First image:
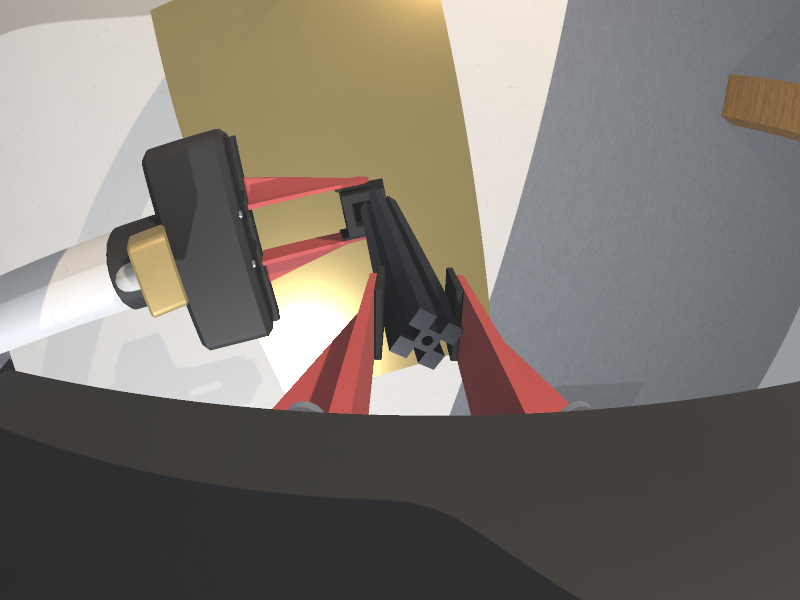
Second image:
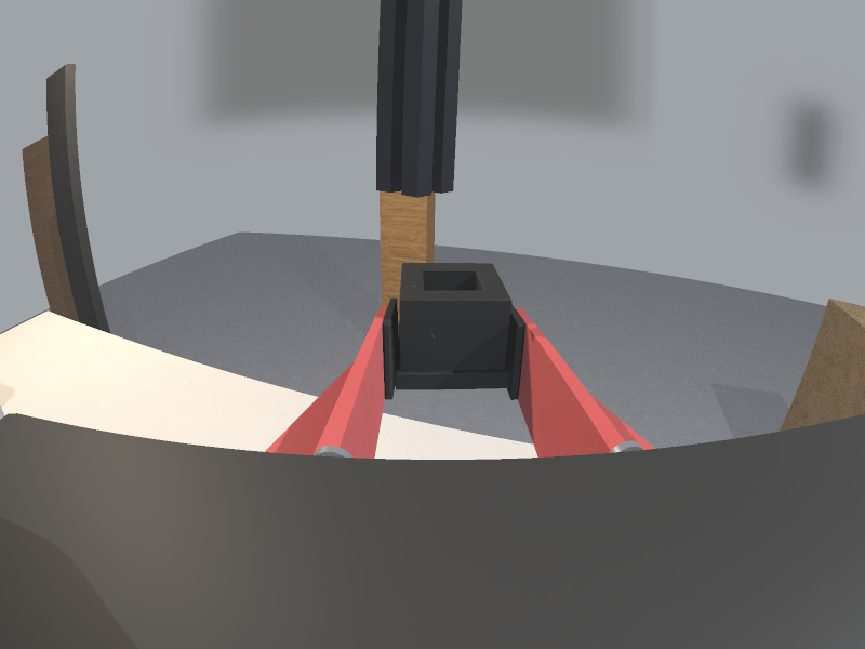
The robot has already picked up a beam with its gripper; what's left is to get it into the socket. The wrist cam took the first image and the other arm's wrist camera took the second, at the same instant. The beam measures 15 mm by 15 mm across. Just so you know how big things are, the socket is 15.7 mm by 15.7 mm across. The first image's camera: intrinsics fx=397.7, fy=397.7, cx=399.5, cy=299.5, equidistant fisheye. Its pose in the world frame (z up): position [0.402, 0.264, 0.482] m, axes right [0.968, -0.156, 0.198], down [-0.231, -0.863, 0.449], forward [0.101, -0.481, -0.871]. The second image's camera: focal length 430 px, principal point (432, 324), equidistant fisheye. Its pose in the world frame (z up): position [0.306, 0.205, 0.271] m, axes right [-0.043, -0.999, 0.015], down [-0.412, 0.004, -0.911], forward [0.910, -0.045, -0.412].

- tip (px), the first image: (377, 204)
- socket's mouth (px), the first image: (366, 213)
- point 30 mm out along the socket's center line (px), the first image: (370, 226)
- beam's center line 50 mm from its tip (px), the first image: (388, 232)
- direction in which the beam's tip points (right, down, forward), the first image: [-0.15, -0.48, 0.87]
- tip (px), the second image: (414, 190)
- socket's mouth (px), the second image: (451, 278)
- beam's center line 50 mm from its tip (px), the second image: (421, 10)
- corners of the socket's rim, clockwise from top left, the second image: (422, 269), (475, 269), (483, 289), (424, 289)
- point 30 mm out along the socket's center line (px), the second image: (455, 170)
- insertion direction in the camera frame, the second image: [-0.02, 0.89, 0.45]
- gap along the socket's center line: 23.5 mm
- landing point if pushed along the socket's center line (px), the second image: (414, 270)
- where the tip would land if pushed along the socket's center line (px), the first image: (374, 195)

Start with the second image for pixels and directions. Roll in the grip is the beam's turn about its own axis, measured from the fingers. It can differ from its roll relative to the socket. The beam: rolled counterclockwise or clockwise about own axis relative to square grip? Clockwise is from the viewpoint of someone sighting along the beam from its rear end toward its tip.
clockwise

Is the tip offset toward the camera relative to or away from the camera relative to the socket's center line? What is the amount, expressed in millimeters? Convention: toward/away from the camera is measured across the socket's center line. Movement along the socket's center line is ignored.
away, 6.2 mm

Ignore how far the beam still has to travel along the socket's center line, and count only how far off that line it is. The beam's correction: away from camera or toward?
Toward the camera.

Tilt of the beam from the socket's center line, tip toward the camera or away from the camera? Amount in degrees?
away, 1°

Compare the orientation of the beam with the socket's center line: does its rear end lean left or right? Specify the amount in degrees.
right, 1°

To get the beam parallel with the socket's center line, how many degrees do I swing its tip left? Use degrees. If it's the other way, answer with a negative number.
-1

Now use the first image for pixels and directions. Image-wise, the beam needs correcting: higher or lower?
Lower
